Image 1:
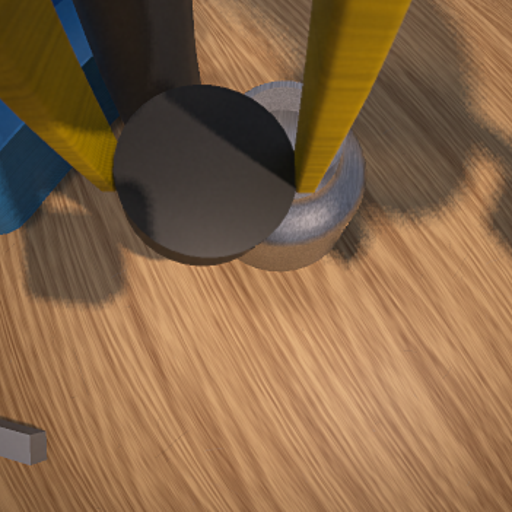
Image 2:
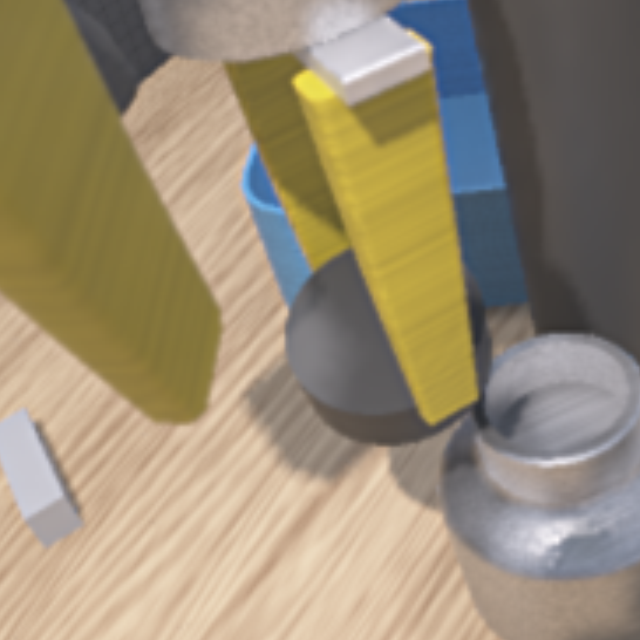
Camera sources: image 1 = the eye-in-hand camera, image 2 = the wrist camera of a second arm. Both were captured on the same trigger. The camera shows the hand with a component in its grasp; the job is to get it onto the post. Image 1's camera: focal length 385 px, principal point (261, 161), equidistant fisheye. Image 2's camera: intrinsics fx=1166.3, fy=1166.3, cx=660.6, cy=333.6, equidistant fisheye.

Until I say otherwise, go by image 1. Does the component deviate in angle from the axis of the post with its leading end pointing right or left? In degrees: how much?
left, 14°
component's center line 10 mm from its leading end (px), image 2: (389, 340)
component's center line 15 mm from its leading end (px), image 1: (206, 168)
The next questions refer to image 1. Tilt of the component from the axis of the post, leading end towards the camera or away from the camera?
away
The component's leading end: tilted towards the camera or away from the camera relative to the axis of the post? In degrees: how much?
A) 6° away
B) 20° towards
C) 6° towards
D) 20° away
A
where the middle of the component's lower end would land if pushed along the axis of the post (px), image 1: (205, 199)
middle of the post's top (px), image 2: (556, 393)
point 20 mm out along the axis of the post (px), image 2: (546, 343)
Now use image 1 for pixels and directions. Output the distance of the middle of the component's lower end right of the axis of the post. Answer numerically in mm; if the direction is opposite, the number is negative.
-32.7
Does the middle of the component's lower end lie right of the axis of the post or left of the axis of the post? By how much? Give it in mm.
left, 32.7 mm
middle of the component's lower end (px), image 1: (201, 184)
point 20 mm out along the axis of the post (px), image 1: (289, 94)
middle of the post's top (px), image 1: (286, 125)
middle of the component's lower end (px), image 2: (396, 358)
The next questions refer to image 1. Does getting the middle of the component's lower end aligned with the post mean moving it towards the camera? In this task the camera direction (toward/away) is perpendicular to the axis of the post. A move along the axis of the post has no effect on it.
no
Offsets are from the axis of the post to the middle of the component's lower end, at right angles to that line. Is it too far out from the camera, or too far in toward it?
Too far in toward the camera, 30.1 mm.
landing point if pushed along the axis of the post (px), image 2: (406, 388)
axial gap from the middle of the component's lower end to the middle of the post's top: 12.4 mm
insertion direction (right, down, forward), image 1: [0.00, 0.48, 0.88]
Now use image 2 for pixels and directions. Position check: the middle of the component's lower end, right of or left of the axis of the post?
left
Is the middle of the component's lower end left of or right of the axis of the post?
left
